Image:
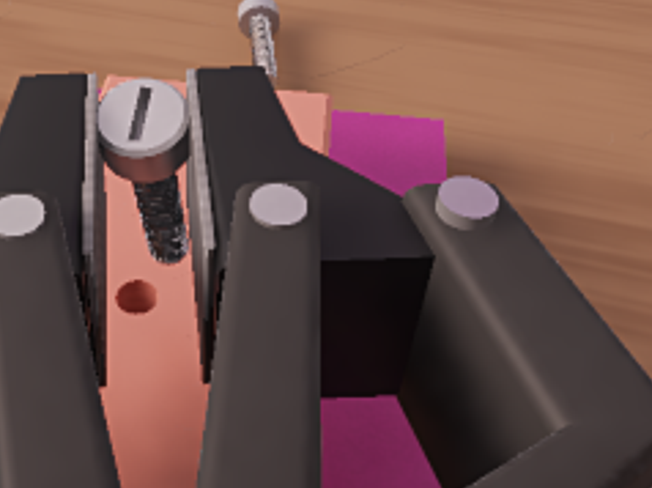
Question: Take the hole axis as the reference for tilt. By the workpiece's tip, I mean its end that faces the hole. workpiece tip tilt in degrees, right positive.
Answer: 5
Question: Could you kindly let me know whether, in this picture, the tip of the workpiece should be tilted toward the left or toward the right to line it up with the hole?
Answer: The tip should be tilted toward the left.
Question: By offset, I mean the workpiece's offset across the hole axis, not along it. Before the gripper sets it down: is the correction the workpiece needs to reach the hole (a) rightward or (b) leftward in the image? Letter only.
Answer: b
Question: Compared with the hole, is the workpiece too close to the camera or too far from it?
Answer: Too close
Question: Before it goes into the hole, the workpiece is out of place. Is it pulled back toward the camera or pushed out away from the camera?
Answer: Pulled back
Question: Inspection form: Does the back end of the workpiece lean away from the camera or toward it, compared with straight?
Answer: The back end leans 13° toward the camera.
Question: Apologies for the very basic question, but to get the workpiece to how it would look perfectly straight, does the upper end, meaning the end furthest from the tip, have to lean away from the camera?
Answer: Yes
